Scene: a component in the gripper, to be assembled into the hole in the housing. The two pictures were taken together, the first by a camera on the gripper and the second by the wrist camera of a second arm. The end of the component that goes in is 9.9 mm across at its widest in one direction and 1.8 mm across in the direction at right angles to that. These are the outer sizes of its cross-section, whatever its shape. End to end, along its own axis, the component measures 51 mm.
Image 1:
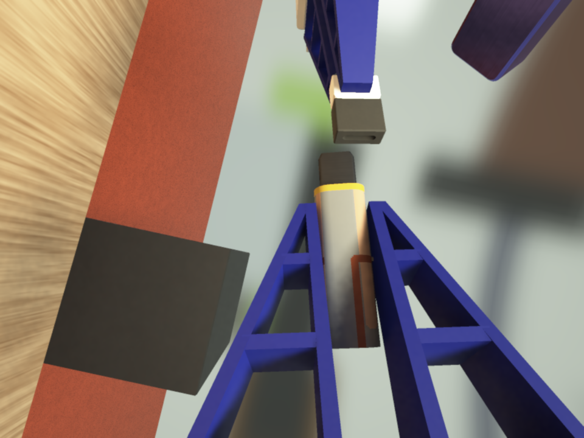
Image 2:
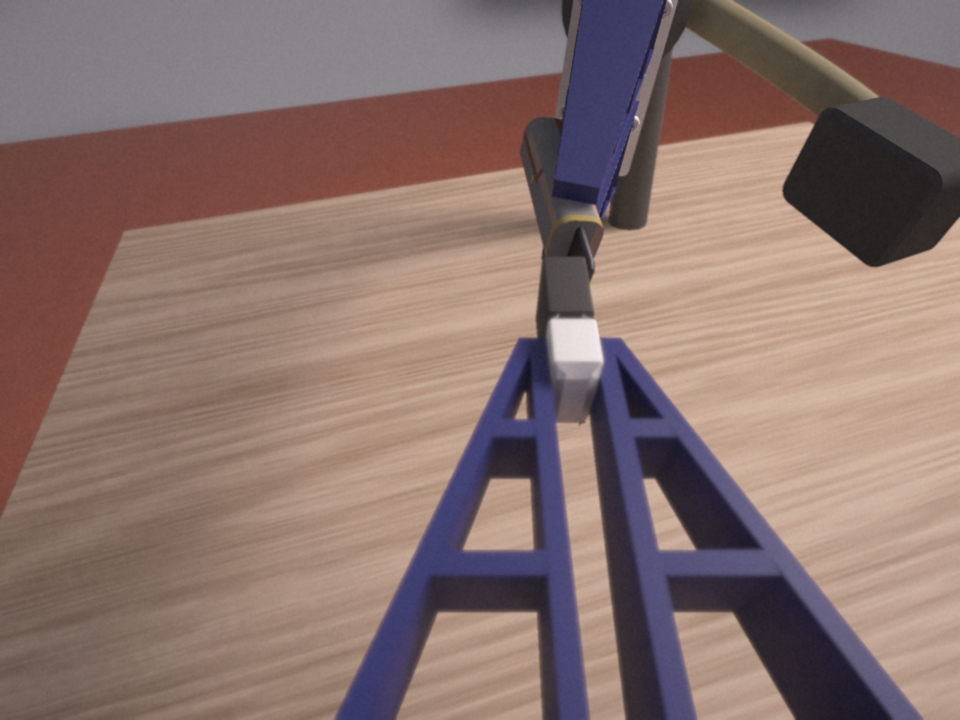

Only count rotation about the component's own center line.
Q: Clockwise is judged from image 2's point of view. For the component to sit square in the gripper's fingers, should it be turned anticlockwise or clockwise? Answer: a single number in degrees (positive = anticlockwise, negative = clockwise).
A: 6
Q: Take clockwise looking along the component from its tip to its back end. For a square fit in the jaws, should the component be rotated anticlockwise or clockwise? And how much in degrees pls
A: 6° anticlockwise
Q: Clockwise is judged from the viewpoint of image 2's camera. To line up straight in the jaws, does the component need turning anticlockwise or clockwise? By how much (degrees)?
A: 6° anticlockwise
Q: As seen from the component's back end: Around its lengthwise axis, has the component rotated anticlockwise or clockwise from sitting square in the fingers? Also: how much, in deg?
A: 6° anticlockwise
